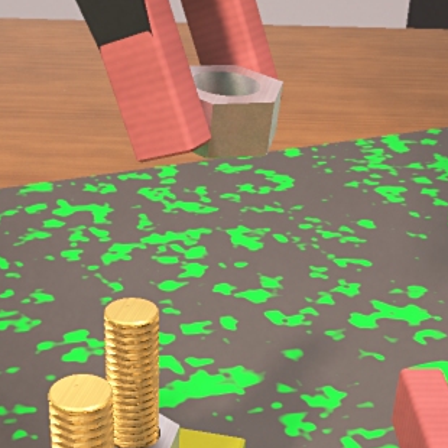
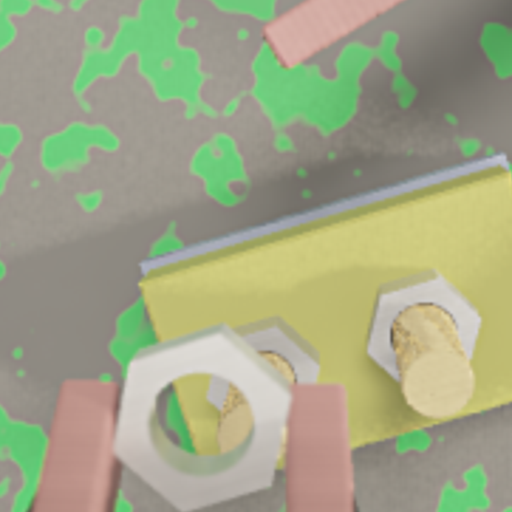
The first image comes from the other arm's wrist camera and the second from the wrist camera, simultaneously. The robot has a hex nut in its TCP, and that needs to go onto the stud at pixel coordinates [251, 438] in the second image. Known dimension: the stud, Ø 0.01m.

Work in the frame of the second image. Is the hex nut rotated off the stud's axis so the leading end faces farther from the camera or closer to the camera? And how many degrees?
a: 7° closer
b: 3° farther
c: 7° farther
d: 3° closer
c
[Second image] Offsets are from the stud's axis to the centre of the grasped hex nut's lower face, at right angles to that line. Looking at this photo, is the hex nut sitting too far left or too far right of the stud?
It's sitting too far left.
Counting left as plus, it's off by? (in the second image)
6 mm
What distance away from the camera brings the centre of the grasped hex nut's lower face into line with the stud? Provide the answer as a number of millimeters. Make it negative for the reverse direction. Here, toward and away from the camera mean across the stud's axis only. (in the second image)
14
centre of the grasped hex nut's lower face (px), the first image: [219, 136]
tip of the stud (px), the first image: [131, 309]
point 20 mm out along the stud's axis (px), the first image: [130, 204]
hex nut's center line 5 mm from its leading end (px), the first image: [222, 105]
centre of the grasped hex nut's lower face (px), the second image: [205, 407]
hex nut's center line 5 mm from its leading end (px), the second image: [203, 417]
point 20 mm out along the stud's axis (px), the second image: [240, 492]
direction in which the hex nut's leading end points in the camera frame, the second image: [0.00, -0.07, 1.00]
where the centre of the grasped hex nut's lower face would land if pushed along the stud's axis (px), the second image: [232, 330]
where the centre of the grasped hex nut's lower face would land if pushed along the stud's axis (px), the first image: [212, 327]
